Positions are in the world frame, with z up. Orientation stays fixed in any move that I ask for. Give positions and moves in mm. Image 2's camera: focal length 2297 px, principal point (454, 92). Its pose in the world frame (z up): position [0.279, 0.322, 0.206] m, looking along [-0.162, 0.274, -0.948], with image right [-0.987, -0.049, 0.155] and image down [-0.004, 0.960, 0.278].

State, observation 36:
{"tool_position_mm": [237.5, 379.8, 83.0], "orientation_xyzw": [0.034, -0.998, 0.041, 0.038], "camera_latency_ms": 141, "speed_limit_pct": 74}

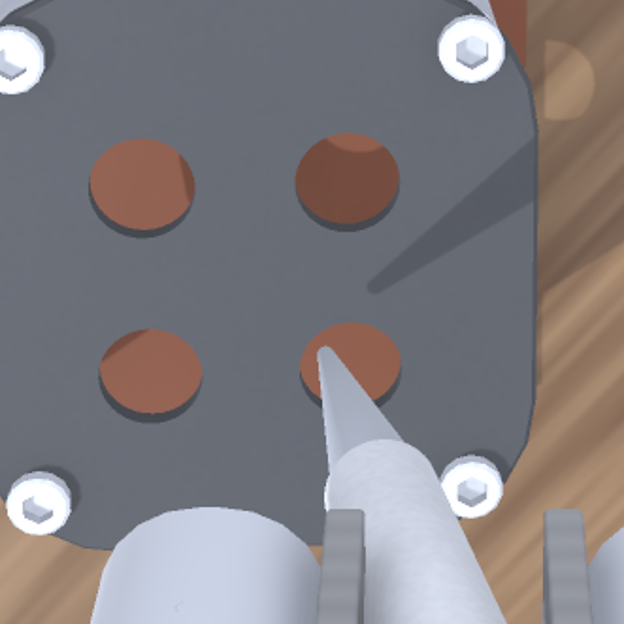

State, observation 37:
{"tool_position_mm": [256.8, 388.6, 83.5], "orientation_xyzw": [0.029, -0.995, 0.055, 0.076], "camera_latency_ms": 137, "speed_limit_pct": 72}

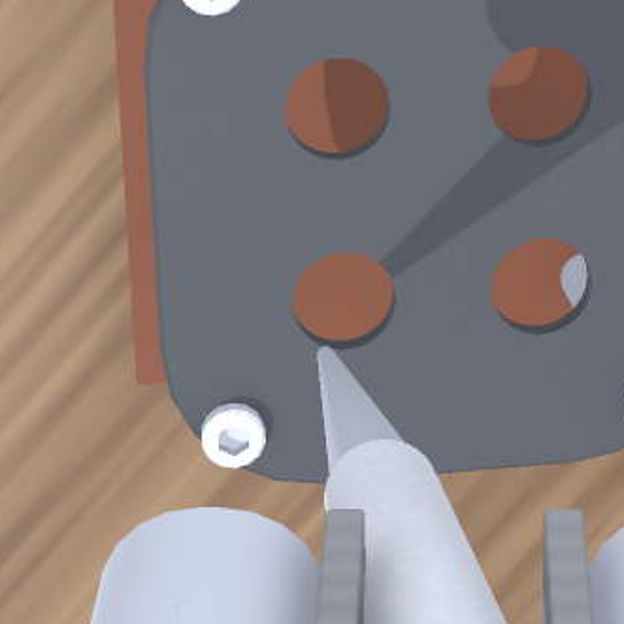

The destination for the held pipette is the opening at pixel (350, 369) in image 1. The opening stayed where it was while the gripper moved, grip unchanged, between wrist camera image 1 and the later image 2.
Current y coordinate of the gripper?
388.6 mm
